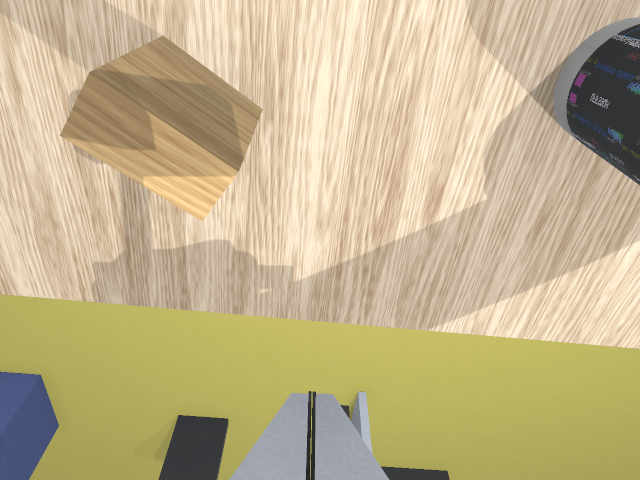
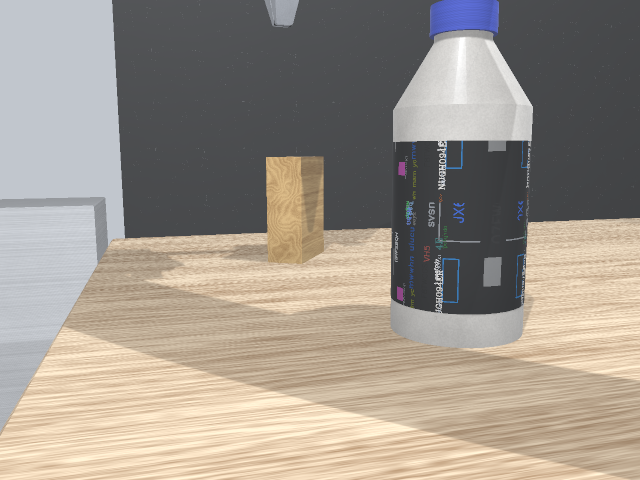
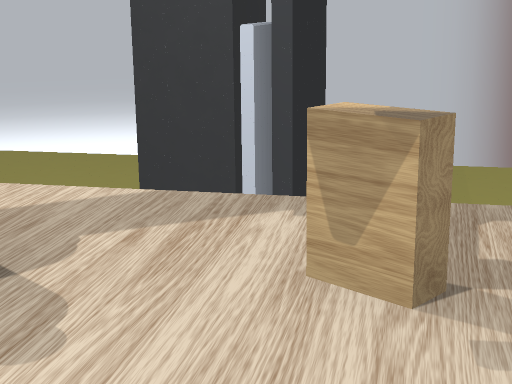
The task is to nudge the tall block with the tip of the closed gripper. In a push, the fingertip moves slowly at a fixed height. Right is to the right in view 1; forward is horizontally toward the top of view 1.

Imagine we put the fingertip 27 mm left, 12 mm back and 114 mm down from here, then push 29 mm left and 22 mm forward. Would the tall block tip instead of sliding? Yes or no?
No
